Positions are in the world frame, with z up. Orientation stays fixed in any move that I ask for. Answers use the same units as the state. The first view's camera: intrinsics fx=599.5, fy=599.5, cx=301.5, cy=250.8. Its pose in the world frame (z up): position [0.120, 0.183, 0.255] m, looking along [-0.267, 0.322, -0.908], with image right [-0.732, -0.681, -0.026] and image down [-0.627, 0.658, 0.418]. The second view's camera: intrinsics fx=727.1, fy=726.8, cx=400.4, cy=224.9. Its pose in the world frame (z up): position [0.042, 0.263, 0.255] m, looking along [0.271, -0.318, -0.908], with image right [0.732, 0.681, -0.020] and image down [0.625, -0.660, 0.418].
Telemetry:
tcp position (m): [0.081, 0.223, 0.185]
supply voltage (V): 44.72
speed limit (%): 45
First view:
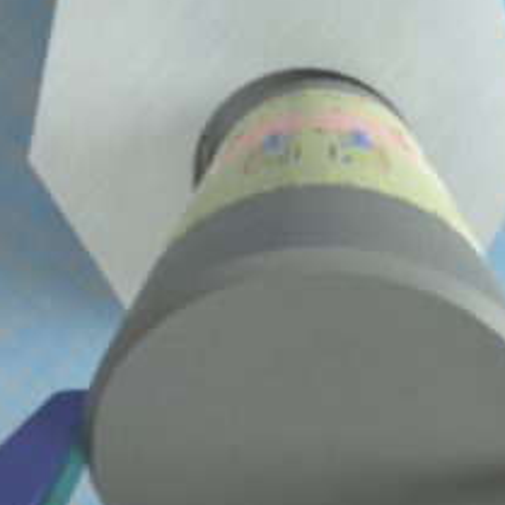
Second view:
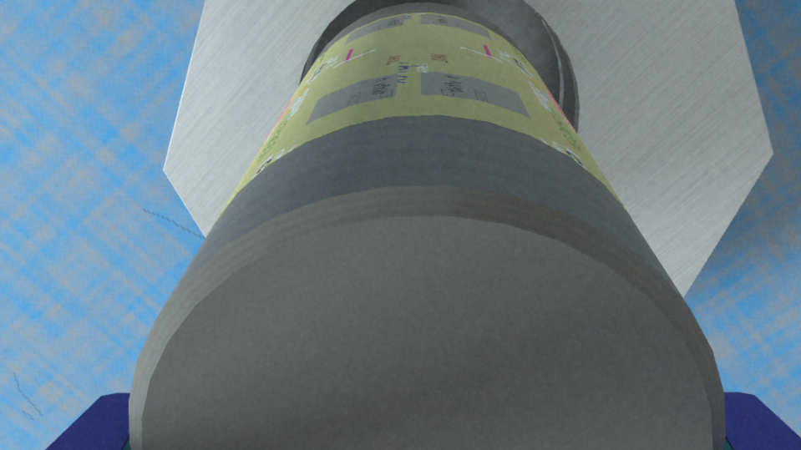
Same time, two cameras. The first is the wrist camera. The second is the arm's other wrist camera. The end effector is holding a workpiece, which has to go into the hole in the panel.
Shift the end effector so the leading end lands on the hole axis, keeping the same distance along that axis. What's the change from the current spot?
[0.002, 0.004, 0.000]
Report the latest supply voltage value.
44.72 V
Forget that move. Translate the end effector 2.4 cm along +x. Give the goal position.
[0.105, 0.223, 0.185]
